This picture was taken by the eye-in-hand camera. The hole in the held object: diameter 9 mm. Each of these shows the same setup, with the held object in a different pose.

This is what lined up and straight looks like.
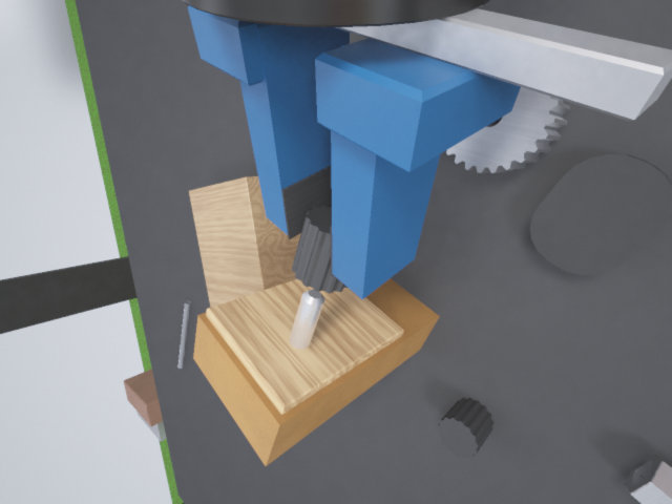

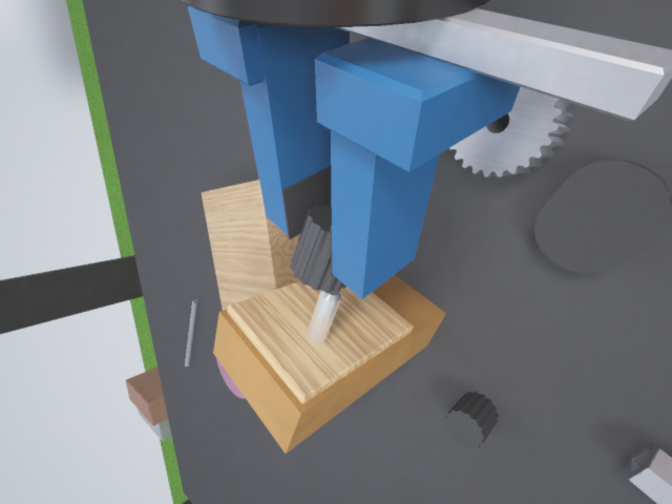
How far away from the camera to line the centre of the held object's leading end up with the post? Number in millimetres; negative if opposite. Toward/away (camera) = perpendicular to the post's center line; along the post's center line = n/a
8.4

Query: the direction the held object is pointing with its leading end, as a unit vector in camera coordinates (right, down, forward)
[-0.33, 0.81, 0.49]

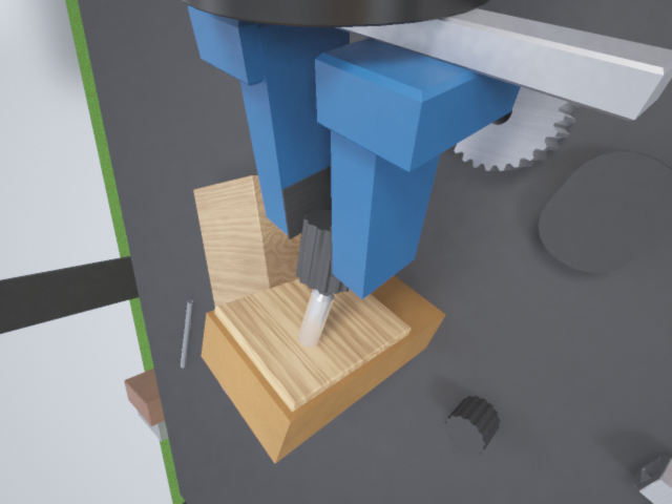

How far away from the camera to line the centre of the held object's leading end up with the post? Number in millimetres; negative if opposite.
2.5

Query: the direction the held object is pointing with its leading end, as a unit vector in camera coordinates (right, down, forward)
[-0.17, 0.89, 0.43]

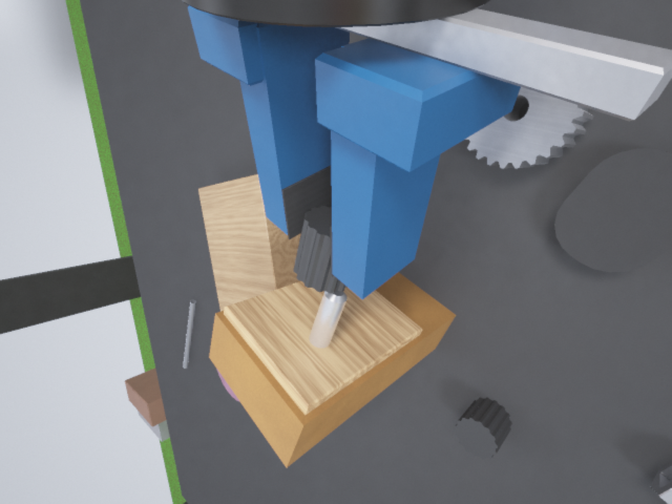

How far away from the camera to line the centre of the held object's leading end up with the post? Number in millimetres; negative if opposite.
-1.1

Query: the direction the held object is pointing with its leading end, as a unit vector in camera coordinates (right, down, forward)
[-0.23, 0.80, 0.55]

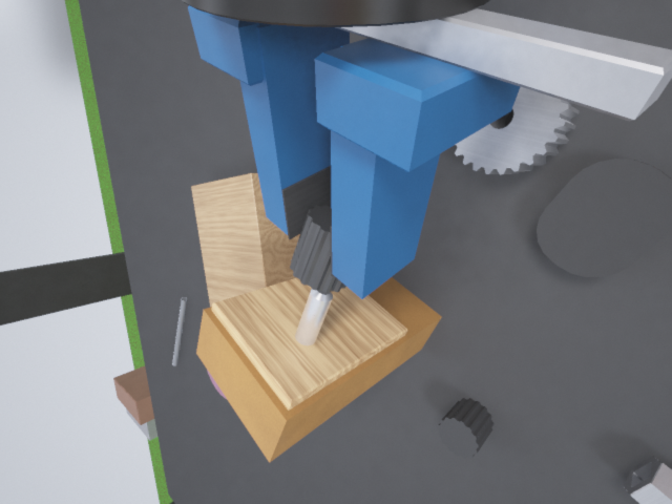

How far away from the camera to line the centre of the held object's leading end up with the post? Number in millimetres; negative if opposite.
1.5

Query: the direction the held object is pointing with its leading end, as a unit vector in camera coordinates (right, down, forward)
[-0.34, 0.81, 0.49]

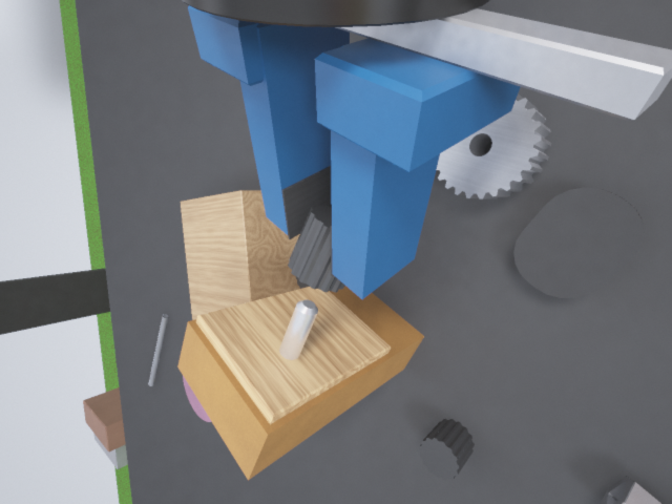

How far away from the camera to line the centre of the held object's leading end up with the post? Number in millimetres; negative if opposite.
2.4

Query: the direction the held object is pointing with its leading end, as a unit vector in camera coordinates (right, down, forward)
[-0.40, 0.82, 0.41]

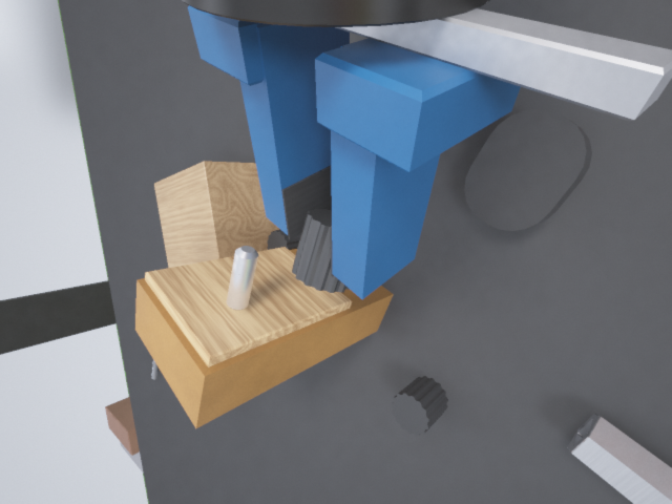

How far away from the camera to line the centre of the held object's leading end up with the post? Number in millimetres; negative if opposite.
11.5

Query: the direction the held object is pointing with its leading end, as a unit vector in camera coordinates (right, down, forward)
[-0.28, 0.89, 0.36]

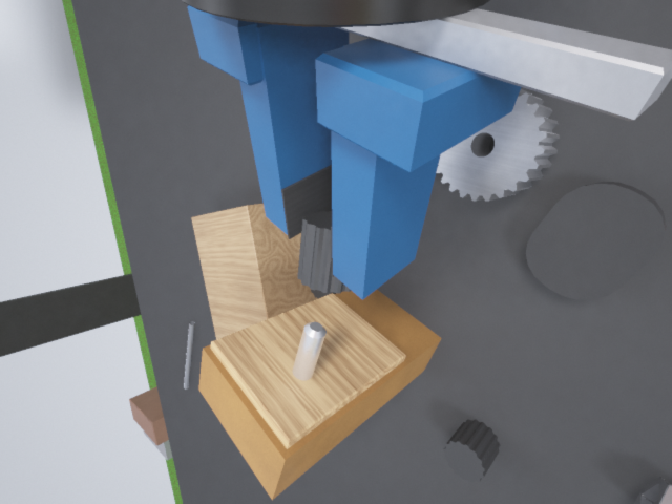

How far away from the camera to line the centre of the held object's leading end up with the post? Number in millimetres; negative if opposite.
-1.1

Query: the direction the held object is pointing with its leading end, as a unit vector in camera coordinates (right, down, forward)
[-0.12, 0.92, 0.38]
